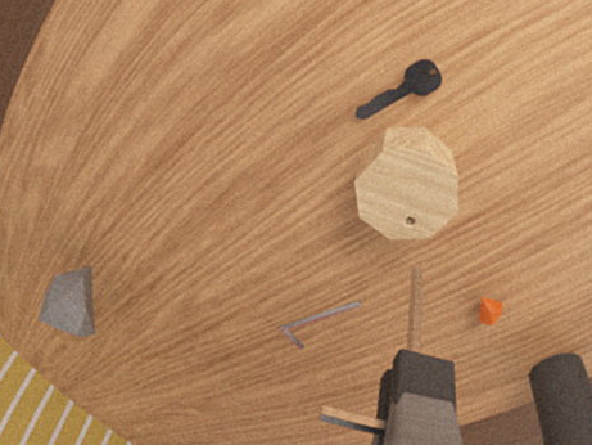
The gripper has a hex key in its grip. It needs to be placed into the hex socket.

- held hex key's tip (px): (417, 270)
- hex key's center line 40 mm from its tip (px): (414, 340)
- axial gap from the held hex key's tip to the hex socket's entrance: 37.0 mm
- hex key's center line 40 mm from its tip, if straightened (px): (419, 341)
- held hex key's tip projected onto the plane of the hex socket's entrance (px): (415, 223)
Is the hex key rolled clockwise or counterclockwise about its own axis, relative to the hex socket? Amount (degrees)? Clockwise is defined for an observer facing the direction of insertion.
Hard to tell from this view: somewhere between 19.0 degrees clockwise and 16.0 degrees counterclockwise. I'd look again from closer, or from another side.
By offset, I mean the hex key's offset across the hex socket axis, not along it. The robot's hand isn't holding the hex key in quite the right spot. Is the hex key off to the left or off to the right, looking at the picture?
It's off to the right.
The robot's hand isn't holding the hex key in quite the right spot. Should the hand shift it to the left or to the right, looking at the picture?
It should shift it to the left.
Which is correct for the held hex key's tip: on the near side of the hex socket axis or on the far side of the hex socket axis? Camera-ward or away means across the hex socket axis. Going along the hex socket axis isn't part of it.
far side
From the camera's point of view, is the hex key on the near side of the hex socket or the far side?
The far side.
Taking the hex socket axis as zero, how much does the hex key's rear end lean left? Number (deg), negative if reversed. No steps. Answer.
2.6
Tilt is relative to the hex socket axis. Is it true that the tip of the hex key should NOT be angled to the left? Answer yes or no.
no
